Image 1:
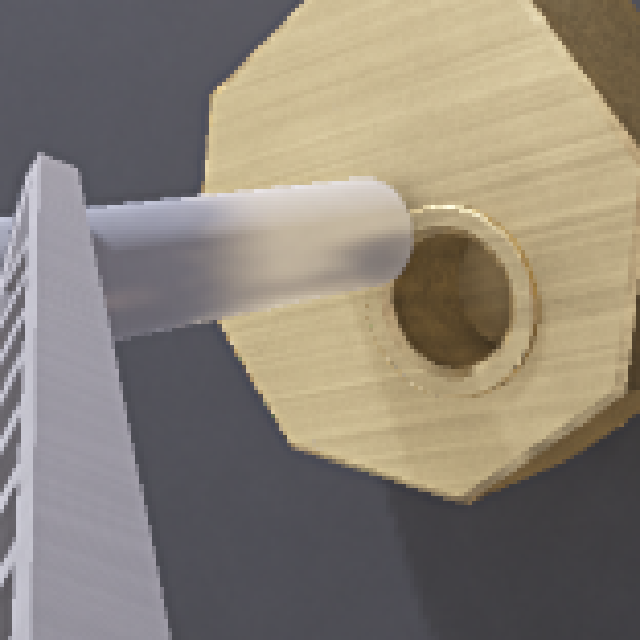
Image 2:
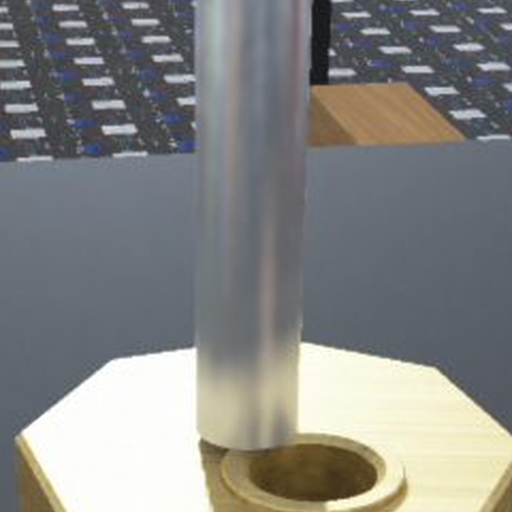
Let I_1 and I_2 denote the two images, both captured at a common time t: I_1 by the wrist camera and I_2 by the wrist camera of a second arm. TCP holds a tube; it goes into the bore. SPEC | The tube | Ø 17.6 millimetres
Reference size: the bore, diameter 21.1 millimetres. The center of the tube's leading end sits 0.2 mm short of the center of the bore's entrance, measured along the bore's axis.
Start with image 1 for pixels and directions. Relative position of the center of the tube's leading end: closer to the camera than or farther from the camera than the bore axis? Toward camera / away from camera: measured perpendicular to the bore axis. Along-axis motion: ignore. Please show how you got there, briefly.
Image 1: tip at (366, 232), bore at (445, 302)
Image 2: tip at (246, 425), bore at (313, 465)
Let g be the gap along the axis, d the offset away from image 1's camera, and s the offset downward in image 1
s ≈ -13.1 mm
In image 1 it looks 9.5 mm out along the axis: 0.52 g + 0.85 d + 0.04 s = 9.5
In image 2 it looks 6.4 mm out along the axis: 0.88 g - 0.47 s = 6.4
Solving: g = 0.3 mm, d = 11.6 mm
Answer: farther
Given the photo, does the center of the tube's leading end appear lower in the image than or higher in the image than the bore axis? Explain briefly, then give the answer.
Tip at (366, 232), bore at (445, 302)
Gap along the axis ≈ 0.2 mm
Pushed straight in, it lands at (366, 232)
Its miss has a component of 83.5 px up in the image
Scale that way ≈ 6.37 px/mm
Offset = 83.5 / 6.37 = 13.1 mm
Answer: higher
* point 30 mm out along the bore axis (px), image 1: (337, 327)
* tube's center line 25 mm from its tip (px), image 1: (274, 247)
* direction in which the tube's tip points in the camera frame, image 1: [0.63, -0.03, 0.77]
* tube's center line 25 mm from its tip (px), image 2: (248, 289)
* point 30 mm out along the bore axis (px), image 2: (319, 295)
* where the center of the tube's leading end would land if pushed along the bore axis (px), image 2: (246, 426)
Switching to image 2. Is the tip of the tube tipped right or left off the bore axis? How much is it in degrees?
0°
